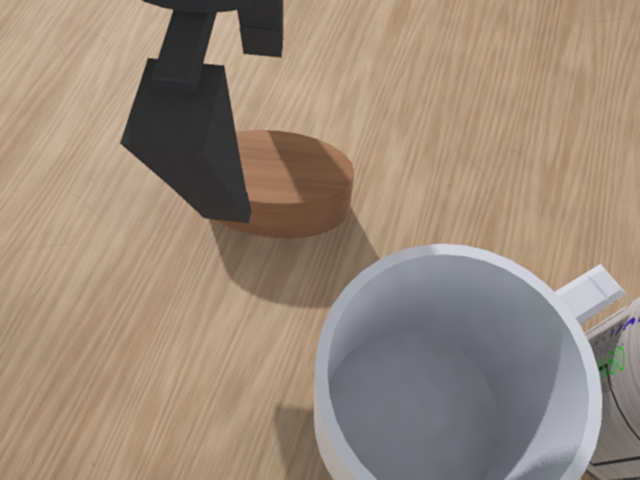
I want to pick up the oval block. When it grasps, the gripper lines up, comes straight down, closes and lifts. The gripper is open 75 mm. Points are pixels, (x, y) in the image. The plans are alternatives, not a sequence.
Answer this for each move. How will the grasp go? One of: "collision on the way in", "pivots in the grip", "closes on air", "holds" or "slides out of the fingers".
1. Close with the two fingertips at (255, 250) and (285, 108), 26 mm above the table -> holds
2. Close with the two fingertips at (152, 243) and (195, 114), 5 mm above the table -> closes on air
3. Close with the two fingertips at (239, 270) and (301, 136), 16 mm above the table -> holds
